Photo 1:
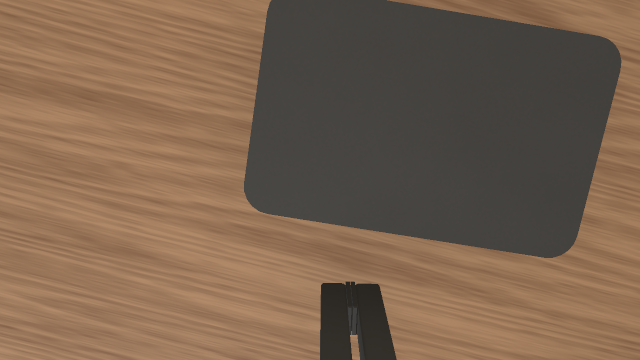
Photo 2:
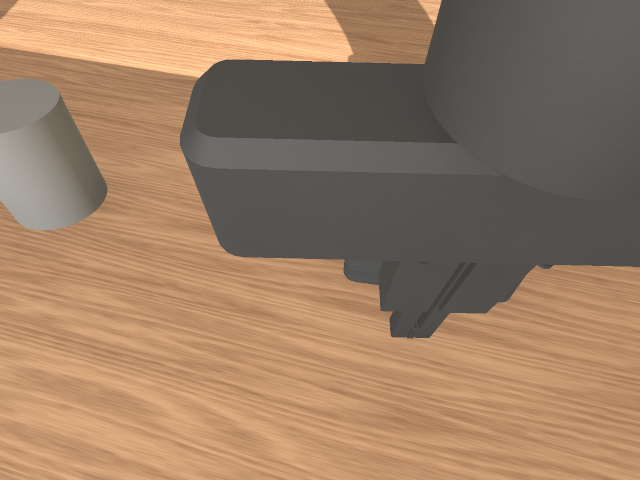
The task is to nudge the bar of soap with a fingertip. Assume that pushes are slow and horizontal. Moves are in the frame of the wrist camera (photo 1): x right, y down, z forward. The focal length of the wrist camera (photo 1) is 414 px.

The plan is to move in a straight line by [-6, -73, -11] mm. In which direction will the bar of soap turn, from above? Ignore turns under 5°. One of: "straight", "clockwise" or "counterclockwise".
clockwise
